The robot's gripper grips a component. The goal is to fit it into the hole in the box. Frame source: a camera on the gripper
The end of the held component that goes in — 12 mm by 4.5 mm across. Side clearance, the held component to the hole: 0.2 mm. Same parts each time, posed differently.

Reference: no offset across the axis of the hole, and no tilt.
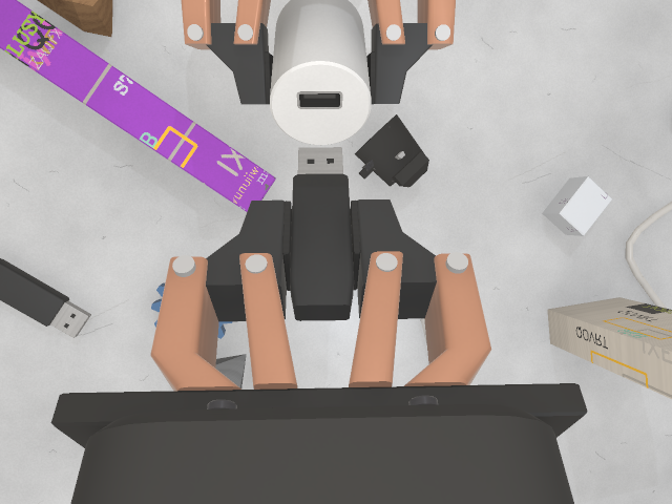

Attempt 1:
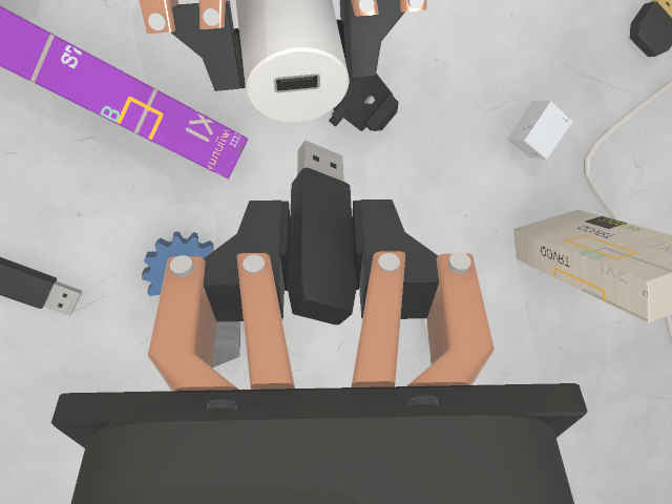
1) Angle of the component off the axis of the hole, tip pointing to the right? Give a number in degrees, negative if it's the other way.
+7
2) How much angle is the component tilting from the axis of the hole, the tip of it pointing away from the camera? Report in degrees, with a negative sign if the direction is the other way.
+13
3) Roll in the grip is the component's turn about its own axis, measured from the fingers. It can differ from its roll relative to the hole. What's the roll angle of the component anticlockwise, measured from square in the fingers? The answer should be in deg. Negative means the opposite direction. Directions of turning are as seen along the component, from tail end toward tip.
-29
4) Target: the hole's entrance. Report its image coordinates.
x=297, y=83
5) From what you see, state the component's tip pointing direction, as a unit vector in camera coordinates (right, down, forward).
[-0.03, -0.81, 0.59]
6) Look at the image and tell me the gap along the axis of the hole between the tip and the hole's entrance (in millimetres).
26.1

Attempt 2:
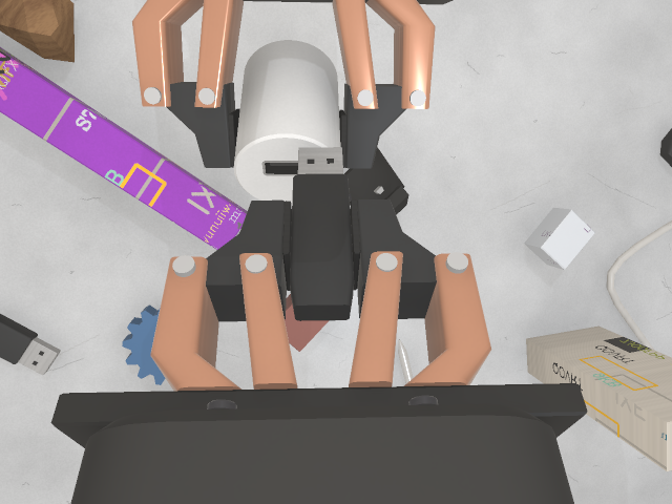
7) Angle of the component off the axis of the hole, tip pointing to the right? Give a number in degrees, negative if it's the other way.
0
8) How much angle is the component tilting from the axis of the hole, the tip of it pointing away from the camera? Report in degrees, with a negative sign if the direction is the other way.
+4
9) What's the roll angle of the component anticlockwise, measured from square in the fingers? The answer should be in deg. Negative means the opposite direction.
0
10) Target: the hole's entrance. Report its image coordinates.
x=286, y=168
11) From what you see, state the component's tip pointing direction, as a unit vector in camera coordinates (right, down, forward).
[-0.03, -0.81, 0.59]
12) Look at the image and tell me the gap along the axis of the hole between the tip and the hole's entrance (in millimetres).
0.3

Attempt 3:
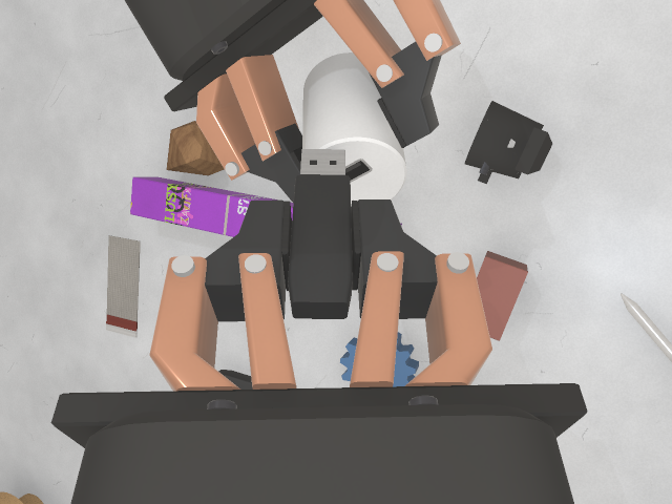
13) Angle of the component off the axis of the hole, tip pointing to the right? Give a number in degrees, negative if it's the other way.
+2
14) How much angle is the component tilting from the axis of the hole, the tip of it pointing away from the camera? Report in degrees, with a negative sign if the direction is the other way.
+2
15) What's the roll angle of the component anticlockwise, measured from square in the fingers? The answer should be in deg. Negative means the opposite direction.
0
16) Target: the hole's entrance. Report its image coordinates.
x=348, y=174
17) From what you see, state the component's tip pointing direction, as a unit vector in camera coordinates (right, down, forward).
[0.00, -0.79, 0.62]
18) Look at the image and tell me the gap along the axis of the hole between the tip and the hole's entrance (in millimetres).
1.8

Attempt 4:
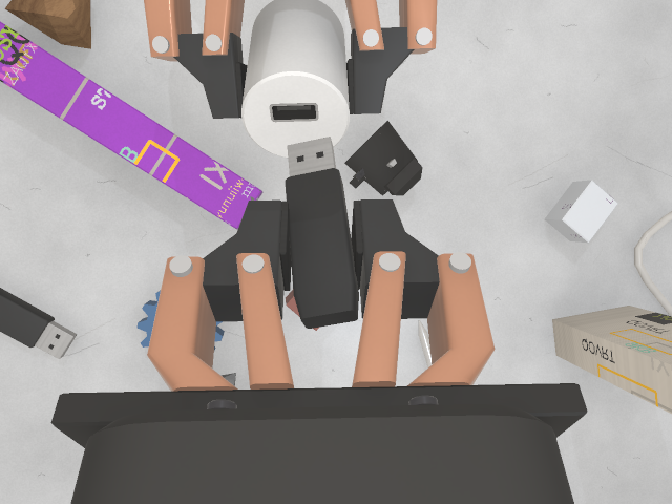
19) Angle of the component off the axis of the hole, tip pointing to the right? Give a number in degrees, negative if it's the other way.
-5
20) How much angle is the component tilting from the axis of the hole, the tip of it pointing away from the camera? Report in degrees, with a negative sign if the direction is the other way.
-7
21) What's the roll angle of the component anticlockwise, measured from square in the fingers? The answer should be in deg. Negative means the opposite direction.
+11
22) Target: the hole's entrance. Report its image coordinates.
x=294, y=112
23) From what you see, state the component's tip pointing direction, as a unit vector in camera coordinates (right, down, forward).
[-0.11, -0.87, 0.48]
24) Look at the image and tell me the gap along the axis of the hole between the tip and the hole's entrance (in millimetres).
13.5

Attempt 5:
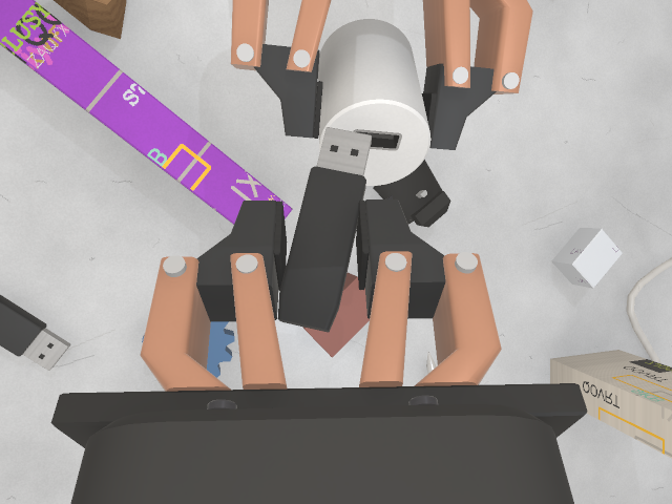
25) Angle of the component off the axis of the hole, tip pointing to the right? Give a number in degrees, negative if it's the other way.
+17
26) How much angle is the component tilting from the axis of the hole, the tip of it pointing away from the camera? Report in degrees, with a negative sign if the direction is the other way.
-22
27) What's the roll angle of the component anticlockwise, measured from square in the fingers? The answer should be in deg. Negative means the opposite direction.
+3
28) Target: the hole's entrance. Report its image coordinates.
x=376, y=140
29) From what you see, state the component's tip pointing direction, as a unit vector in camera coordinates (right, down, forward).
[0.22, -0.95, 0.23]
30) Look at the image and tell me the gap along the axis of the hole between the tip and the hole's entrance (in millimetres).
5.6

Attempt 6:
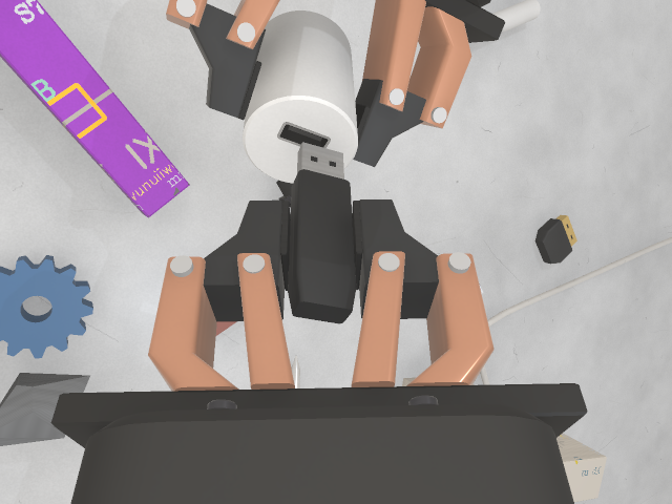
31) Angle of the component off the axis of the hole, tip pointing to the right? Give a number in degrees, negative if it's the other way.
0
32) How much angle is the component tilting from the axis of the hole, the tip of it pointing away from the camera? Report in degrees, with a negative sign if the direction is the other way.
0
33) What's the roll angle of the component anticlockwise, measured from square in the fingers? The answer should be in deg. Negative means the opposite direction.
-20
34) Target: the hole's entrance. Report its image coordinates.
x=304, y=138
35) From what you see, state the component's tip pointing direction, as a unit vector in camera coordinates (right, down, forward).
[-0.03, -0.81, 0.59]
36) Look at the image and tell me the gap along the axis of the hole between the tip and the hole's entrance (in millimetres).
0.1

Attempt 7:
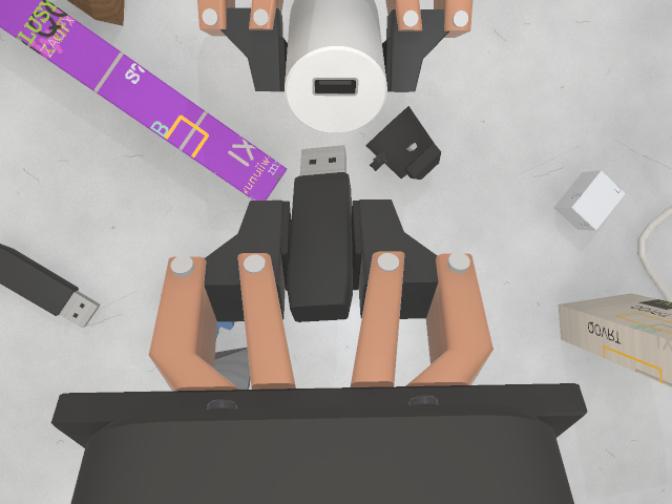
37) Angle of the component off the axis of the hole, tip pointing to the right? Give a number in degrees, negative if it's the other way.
+1
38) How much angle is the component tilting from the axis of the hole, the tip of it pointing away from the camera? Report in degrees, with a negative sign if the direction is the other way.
0
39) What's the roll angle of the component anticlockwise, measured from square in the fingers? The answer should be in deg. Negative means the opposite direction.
+9
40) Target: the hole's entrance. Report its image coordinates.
x=335, y=86
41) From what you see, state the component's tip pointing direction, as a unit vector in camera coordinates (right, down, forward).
[0.01, -0.81, 0.59]
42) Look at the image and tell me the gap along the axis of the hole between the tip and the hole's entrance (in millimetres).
25.1
